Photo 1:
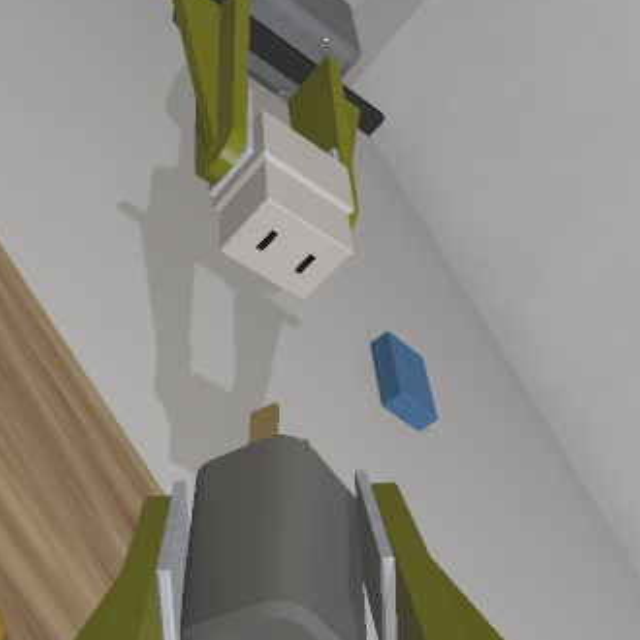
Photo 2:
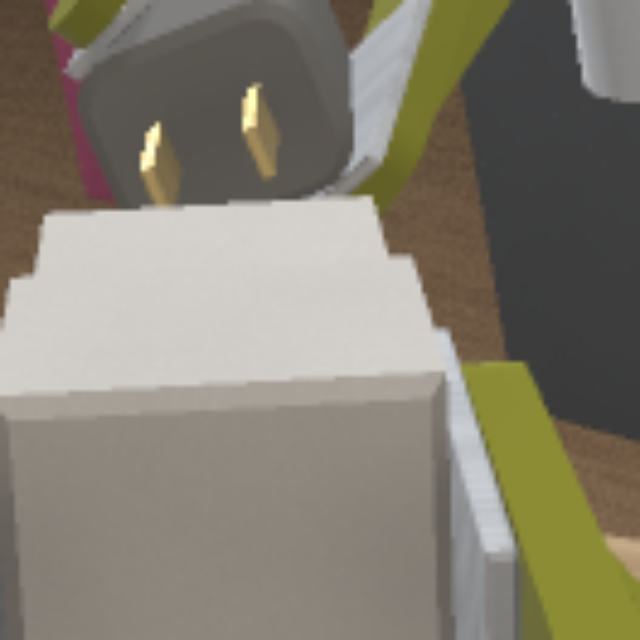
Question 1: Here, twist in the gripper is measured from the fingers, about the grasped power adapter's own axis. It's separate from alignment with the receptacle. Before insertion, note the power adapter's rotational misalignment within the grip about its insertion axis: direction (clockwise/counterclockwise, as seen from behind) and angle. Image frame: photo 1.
Counterclockwise, 30°

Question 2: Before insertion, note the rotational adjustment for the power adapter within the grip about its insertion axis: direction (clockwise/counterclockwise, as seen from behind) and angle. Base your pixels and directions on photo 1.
Clockwise, 30°

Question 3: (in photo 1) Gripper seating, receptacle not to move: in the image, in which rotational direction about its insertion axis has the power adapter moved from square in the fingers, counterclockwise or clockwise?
Counterclockwise

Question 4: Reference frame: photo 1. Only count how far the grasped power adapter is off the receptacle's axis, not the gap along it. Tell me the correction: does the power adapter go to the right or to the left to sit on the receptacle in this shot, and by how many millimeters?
To the right, 4 millimeters

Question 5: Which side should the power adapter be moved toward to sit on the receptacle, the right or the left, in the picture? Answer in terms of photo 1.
right

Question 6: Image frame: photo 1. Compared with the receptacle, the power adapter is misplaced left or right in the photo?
Left

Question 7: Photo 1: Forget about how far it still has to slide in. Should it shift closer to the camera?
Yes

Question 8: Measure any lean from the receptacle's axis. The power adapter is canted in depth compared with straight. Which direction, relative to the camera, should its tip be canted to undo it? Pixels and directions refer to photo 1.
Toward the camera

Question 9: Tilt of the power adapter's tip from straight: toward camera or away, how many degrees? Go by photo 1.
Away, 3°

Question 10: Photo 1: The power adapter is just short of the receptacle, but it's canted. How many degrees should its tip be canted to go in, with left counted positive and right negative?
+3°

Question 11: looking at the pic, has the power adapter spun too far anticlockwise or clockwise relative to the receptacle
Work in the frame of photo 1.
clockwise
